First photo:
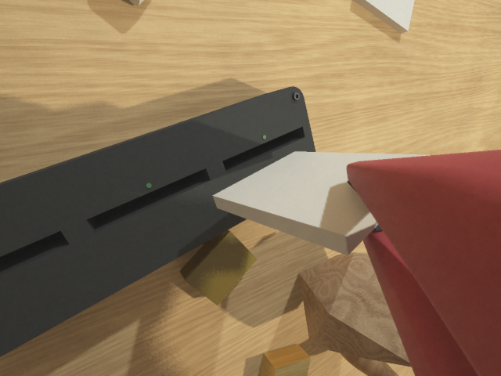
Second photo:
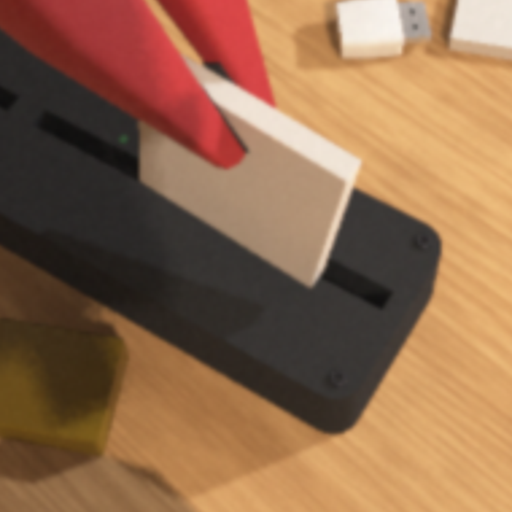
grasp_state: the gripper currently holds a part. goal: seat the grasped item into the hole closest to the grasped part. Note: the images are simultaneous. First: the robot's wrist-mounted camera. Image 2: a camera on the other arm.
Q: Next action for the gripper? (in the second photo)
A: Swing the part's back end 6° to the left and 6° further from the camera, pivoting on its leading end. Move the part 17 mm to the right and 2 mm nearer to the camera. Then guide it straight in.
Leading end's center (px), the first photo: x=259, y=176
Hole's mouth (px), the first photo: x=267, y=148
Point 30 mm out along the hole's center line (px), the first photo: x=306, y=150
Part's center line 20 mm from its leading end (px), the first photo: x=292, y=181
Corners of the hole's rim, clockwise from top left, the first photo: x=222, y=161, x=302, y=126, x=305, y=137, x=226, y=172
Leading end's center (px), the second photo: x=230, y=224
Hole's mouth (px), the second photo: x=299, y=254
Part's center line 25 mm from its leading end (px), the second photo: x=236, y=180
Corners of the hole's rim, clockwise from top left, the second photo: x=222, y=202, x=394, y=291, x=382, y=310, x=210, y=219
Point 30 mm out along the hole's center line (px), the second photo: x=299, y=193
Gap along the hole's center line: 13 mm
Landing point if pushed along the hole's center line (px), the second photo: x=232, y=249
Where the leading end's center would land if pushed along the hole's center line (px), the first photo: x=246, y=173

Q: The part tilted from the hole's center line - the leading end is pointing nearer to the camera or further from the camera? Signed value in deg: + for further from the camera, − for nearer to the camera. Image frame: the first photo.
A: -8

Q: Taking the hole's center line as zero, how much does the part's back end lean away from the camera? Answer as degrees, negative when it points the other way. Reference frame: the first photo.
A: 8
